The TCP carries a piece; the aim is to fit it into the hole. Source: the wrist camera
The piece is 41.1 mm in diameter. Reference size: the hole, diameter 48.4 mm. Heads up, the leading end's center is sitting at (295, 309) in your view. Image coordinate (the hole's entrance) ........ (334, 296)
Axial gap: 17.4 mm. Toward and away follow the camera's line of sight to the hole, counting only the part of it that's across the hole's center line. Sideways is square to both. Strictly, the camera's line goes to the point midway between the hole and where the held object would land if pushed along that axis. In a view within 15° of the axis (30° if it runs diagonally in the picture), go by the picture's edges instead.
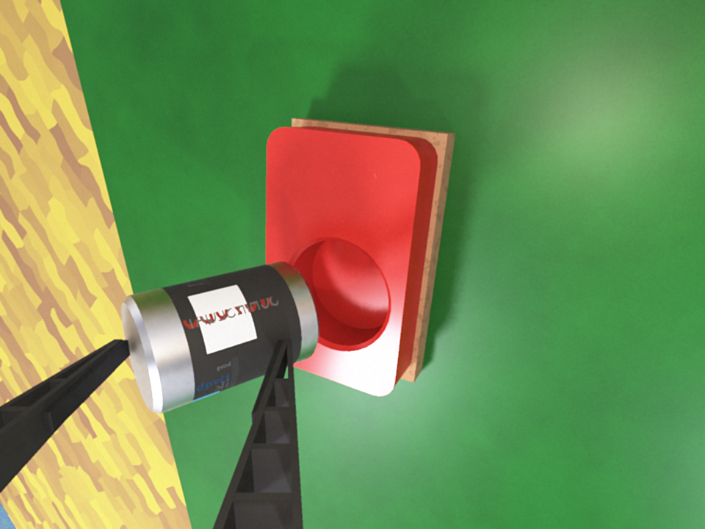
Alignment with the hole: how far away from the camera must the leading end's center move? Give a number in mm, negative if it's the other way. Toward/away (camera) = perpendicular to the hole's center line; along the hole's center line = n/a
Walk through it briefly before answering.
Leading end at (295, 309), hole at (334, 296)
Gap along the axis ≈ 17.4 mm
Pushed straight in, it lands at (316, 295)
Its miss has a component of 14.6 px further from the camera
Scale that way ≈ 1.85 px/mm
Offset = 14.6 / 1.85 = 7.9 mm
Final answer: -7.9
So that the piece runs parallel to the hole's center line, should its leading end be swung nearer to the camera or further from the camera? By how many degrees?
22° further
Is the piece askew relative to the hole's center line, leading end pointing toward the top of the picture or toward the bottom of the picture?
down
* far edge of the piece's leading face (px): (280, 324)
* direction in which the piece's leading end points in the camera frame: [0.80, -0.20, 0.56]
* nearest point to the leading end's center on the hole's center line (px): (313, 310)
